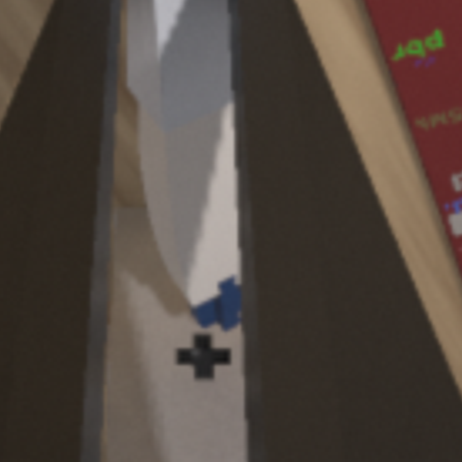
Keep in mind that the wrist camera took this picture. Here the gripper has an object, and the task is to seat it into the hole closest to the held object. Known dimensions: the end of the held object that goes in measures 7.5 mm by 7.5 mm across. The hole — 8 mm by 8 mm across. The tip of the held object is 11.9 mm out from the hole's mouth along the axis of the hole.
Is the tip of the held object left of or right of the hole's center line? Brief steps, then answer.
Leading end at (220, 315), hole at (203, 356)
Gap along the axis ≈ 11.9 mm
Pushed straight in, it lands at (217, 356)
Its miss has a component of 14.7 px right
Scale that way ≈ 6.88 px/mm
Offset = 14.7 / 6.88 = 2.1 mm
So: Right

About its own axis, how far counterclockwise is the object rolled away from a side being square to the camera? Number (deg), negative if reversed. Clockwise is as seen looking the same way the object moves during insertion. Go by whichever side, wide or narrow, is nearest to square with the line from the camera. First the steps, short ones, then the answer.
Across its leading end, its midline runs from (201, 324) to (238, 306)
Square to the camera, that would run from (199, 318) to (241, 313)
So it's rolled about 24° counterclockwise
So: 24

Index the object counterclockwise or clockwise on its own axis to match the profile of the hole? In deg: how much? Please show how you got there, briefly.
Across its leading end, its midline runs from (201, 324) to (238, 306)
Matched to the hole, that would run from (199, 317) to (241, 314)
So it's rolled about 28° counterclockwise
So: Clockwise, 28°

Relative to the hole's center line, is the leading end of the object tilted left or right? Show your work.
Leading end at (220, 315)
50 mm back along its center line: (188, 50)
If it were straight, that would be at (232, 72)
The difference has a component of 45.1 px left
At about 9.24 px/mm, that's 45.1 / 9.24 = 4.9 mm
Its rear end leans asin(4.9 / 50) = 6° that way, so its leading end points right
So: Right

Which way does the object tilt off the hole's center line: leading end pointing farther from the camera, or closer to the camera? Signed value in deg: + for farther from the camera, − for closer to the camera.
-4

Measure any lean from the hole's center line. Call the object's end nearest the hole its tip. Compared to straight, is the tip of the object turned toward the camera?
Yes

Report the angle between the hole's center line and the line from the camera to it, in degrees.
30°

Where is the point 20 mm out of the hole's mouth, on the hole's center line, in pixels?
(205, 284)
